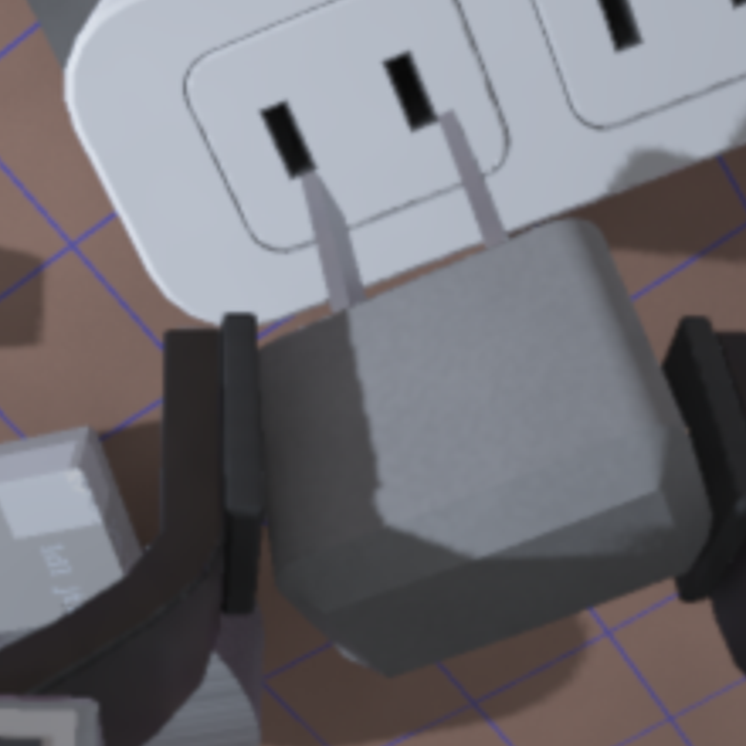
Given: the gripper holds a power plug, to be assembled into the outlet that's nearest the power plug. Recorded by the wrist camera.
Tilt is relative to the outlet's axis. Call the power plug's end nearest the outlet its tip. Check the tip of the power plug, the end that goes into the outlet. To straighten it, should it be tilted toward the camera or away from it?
Away from it
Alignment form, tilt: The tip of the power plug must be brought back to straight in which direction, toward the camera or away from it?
The tip must be brought back 22° away from the camera.
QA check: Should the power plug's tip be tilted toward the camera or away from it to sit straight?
The tip should be tilted 22° away from the camera.
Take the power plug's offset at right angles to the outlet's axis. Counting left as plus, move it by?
2.6 mm
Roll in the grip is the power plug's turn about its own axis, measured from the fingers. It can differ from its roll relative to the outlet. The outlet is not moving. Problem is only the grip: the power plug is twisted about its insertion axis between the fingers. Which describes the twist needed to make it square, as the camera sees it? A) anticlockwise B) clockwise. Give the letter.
B
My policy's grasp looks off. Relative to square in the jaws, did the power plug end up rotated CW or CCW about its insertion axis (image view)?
CCW
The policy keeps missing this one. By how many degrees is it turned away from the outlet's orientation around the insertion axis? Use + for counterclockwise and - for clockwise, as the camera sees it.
4°
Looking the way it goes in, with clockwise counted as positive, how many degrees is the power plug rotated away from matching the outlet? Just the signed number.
-4
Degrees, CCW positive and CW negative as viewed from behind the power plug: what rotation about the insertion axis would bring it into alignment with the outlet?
-4°
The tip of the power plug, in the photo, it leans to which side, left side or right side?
left
